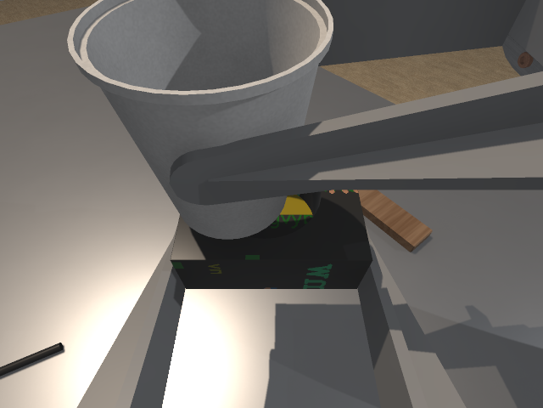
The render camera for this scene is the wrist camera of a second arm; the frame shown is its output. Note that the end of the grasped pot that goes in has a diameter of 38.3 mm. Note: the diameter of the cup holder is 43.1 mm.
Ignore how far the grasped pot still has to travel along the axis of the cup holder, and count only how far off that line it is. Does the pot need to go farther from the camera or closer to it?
Farther from the camera, by 6.3 mm.
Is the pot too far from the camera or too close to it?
Too close to the camera, by 6.3 mm.
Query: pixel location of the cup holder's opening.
[265, 190]
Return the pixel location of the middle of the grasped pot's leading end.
[232, 191]
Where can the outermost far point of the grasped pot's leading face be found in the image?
[230, 153]
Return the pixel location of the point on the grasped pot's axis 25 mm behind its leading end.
[223, 136]
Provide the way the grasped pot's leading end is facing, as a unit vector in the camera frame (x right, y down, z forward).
[0.00, 0.60, 0.80]
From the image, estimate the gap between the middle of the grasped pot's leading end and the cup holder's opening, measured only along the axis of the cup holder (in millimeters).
8.3
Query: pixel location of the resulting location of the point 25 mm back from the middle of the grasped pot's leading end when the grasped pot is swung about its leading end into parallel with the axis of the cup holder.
[223, 136]
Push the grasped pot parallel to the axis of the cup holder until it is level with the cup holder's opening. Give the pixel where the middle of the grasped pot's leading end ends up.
[234, 206]
